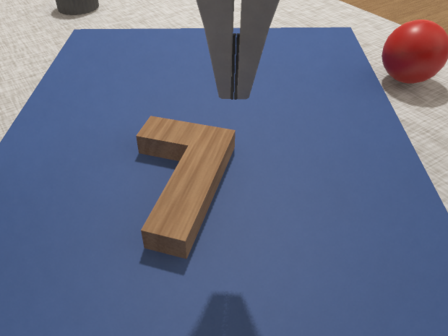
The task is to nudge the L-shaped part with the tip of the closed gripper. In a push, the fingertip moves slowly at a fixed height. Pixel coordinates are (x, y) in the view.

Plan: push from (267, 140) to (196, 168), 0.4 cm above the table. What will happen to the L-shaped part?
It slides, and turns counterclockwise by about 15° (seen from above).
